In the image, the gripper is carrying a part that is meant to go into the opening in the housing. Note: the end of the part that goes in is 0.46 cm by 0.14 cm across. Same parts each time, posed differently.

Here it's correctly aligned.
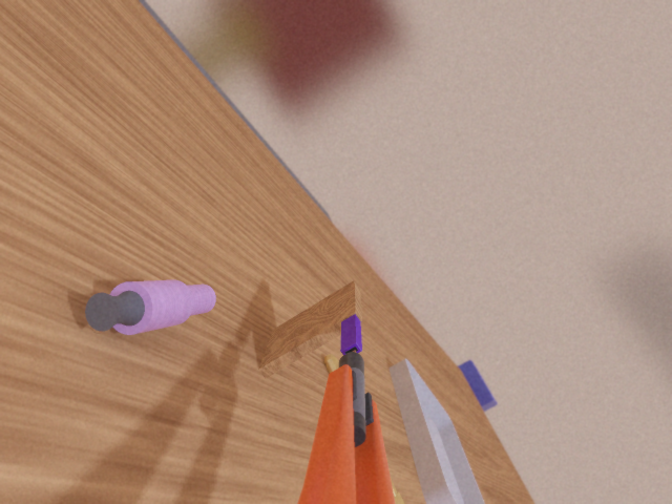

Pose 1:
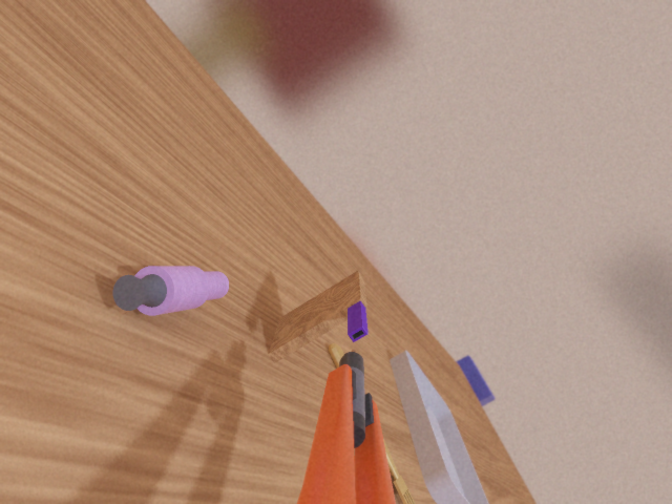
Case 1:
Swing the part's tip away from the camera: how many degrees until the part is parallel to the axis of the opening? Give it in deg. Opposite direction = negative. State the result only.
0
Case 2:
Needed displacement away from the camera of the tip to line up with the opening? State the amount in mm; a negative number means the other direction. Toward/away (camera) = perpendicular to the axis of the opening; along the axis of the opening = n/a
-2.0
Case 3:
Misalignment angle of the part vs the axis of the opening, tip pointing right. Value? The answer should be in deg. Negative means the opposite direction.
0
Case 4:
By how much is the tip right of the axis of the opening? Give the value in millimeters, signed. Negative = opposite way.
-3.2
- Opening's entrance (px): (357, 334)

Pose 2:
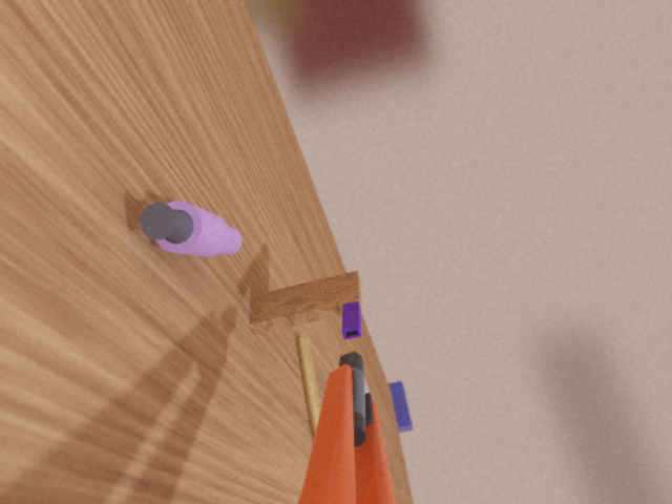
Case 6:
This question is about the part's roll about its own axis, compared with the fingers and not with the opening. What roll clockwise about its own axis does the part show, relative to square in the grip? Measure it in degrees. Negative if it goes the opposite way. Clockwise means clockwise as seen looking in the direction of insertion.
10
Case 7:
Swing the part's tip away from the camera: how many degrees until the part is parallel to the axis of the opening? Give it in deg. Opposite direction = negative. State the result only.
0
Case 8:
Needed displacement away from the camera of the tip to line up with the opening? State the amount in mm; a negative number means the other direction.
-3.9
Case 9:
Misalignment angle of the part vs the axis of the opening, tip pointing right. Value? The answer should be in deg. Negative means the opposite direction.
0
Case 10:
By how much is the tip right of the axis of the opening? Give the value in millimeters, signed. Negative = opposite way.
-0.1
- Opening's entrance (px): (351, 333)

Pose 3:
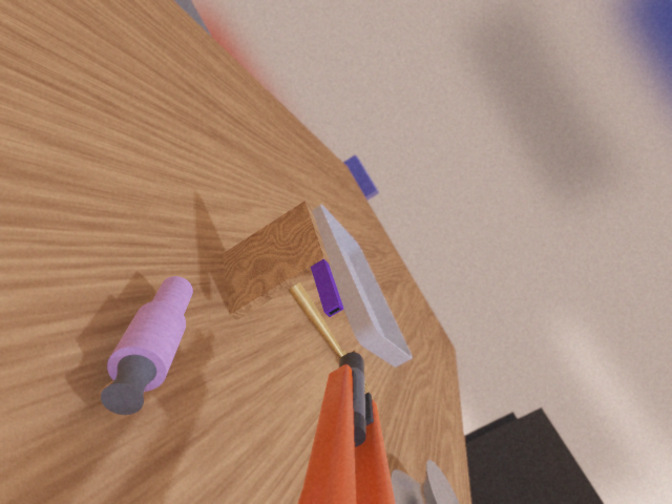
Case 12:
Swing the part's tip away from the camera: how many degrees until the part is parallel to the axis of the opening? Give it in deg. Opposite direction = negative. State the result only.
-31
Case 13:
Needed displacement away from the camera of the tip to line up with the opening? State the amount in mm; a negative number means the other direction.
-2.8
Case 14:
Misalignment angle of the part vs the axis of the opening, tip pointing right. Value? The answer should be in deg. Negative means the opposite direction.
9
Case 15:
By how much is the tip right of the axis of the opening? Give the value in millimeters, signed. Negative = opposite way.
1.4
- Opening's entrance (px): (334, 311)

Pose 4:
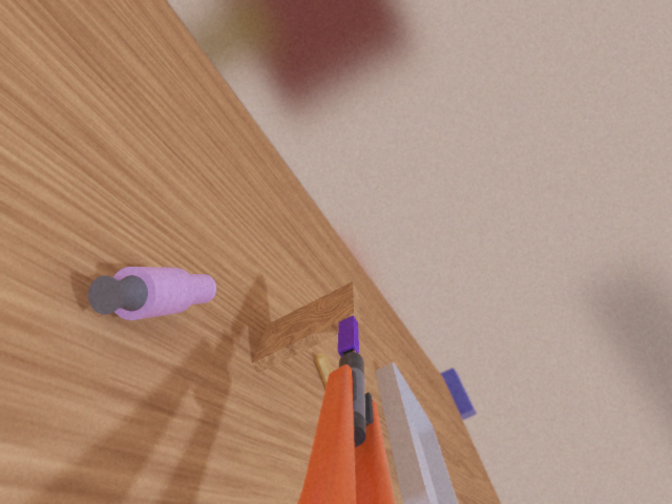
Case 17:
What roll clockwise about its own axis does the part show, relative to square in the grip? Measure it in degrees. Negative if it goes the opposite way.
0
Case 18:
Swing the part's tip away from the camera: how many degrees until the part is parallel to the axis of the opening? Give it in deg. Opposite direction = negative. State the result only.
0
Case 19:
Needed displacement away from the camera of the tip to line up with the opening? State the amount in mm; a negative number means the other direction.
0.3
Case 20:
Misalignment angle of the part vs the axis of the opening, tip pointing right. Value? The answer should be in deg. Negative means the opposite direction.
0
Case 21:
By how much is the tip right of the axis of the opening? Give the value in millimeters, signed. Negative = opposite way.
1.3
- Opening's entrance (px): (348, 352)
